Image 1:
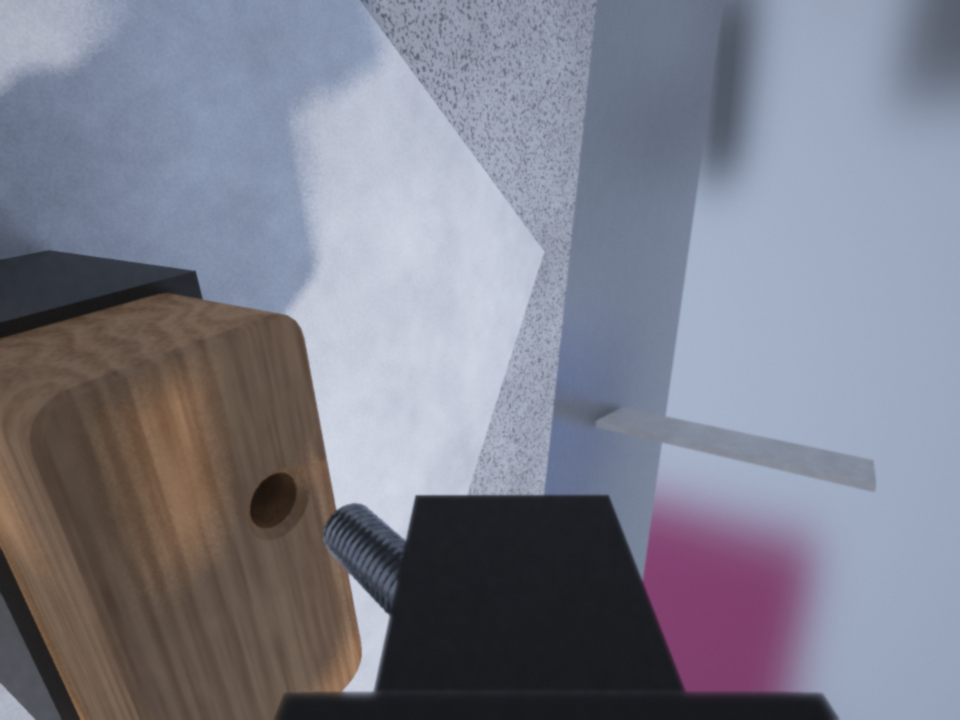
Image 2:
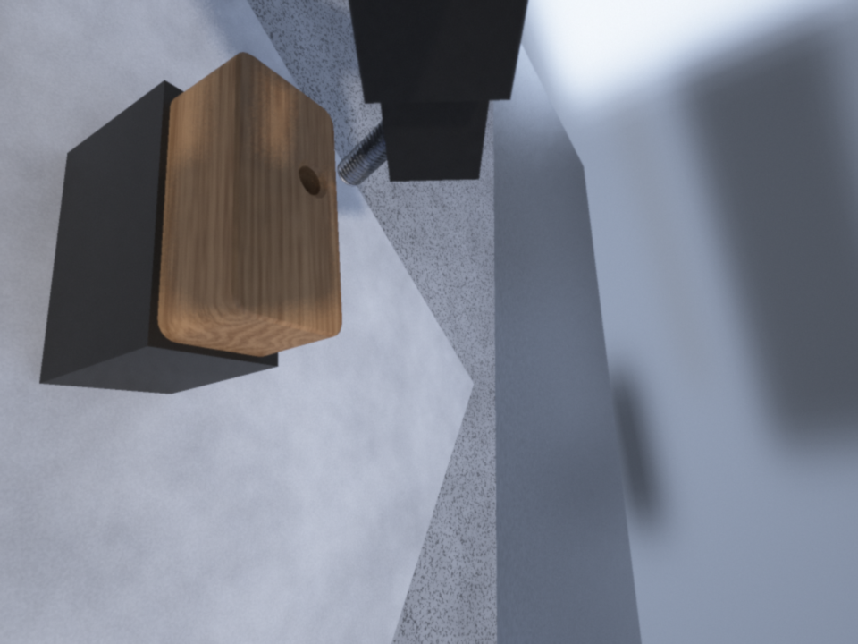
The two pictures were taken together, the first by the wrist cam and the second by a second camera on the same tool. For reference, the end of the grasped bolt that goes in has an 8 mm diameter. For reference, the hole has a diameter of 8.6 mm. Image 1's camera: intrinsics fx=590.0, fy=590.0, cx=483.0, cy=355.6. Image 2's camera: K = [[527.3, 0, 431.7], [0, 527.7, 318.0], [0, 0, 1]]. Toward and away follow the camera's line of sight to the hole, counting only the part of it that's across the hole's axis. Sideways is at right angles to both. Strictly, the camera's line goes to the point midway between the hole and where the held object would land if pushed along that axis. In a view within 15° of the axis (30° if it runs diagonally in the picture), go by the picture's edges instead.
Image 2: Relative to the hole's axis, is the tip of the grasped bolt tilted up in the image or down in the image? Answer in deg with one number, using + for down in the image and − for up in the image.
+13
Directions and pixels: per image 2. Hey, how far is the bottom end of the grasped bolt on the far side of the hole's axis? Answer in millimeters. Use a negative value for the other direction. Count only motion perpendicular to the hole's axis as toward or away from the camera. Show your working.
Image 2: tip at (349, 174), hole at (313, 178)
Image 1: tip at (347, 527), hole at (280, 502)
Let g be the gap along the axis, d the offset away from image 2's camera, and s the offset downward in image 2
s ≈ 3.0 mm
In image 2 it looks 9.3 mm out along the axis: 0.81 g + 0.59 d - 0.01 s = 9.3
In image 1 it looks -0.5 mm across the axis (down is positive): -1.0 d + 0.01 s = -0.5
Solving: g = 11.1 mm, d = 0.5 mm
Answer: +0.5
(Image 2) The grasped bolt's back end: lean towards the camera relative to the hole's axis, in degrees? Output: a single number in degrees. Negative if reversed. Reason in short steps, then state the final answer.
If it were straight, the grasped bolt would be seen about 58° from end-on
It's seen about 46° from end-on
Its back end leans 58 - 46 = 12° towards the camera, so its tip points away from the camera
Answer: +12
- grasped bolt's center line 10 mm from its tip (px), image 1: (382, 561)
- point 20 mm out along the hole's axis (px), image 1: (380, 546)
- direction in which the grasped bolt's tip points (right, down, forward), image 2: [-0.64, 0.30, 0.71]
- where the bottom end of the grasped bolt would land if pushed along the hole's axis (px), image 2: (319, 188)
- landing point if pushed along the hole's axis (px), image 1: (294, 505)
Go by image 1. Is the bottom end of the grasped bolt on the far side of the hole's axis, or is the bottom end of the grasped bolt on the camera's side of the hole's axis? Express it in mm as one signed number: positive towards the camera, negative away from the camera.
-3.0
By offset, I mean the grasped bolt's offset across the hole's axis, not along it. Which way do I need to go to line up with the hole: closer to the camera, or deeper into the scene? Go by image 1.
Closer to the camera.
